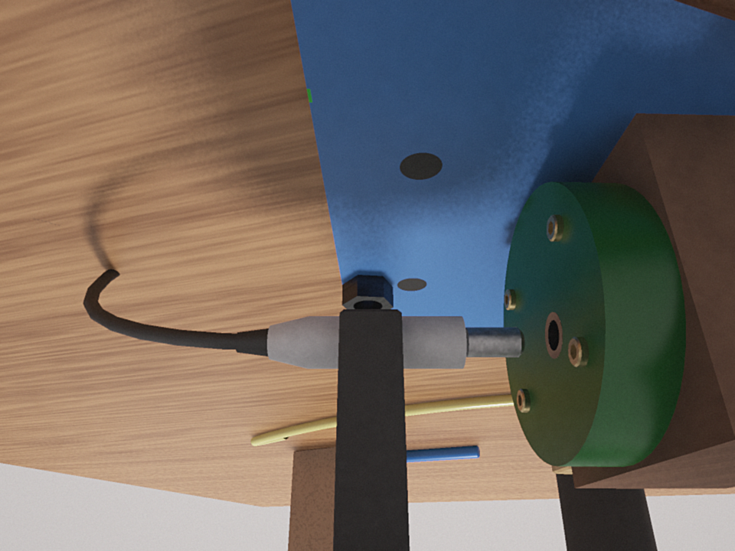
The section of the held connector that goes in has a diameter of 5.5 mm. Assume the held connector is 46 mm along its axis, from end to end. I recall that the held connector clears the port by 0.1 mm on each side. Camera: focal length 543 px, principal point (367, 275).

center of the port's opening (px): (553, 335)
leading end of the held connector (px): (521, 342)
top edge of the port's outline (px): (553, 319)
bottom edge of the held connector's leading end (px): (522, 352)
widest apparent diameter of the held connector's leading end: 21 px
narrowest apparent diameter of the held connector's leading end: 6 px
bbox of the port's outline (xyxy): [548, 319, 559, 350]
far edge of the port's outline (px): (548, 335)
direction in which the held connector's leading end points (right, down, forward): [1.00, 0.00, 0.00]
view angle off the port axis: 69°
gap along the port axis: 6.6 mm
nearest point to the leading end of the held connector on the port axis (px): (518, 334)
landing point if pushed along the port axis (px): (557, 342)
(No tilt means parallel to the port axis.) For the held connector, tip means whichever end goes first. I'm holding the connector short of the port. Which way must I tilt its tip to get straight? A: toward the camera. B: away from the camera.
B
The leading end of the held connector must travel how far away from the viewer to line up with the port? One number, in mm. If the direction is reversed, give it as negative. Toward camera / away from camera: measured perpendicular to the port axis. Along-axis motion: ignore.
1.8
